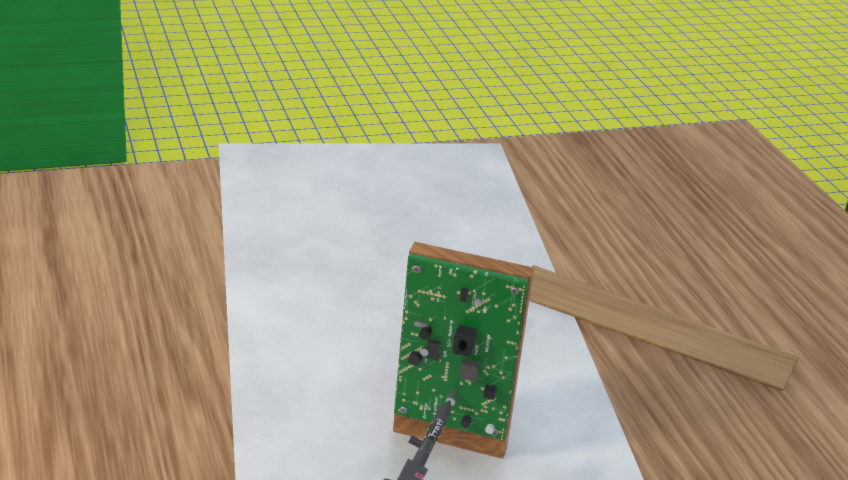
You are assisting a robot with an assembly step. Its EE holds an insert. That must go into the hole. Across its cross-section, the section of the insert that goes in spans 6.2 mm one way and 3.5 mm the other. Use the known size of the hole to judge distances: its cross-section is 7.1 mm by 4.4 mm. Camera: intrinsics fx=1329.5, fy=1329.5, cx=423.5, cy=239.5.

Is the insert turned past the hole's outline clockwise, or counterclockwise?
clockwise
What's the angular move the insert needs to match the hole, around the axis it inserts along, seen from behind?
17 degrees counterclockwise
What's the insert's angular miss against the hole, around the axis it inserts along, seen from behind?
17 degrees clockwise
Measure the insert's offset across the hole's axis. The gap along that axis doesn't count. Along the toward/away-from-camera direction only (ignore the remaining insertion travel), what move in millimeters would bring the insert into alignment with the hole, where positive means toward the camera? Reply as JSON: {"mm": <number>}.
{"mm": 18}
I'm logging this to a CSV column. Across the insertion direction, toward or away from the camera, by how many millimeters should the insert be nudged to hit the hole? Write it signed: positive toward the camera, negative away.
18
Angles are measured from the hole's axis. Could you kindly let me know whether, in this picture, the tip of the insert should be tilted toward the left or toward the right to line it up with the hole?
The tip should be tilted toward the left.
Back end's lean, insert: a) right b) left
b
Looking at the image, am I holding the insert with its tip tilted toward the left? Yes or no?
No
